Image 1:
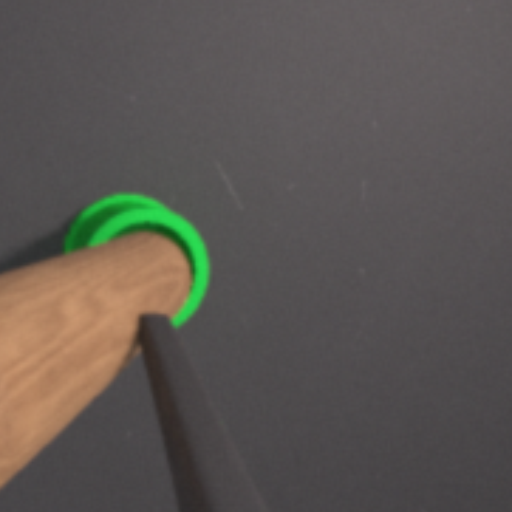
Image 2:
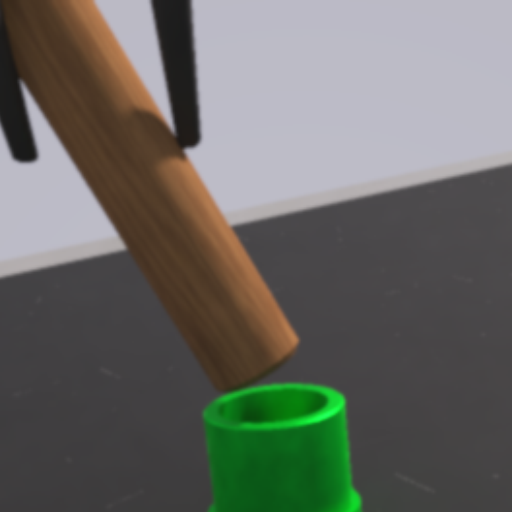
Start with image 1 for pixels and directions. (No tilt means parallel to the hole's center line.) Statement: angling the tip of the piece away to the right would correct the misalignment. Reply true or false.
false
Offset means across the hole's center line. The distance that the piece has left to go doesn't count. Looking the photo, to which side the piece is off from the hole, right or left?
Left
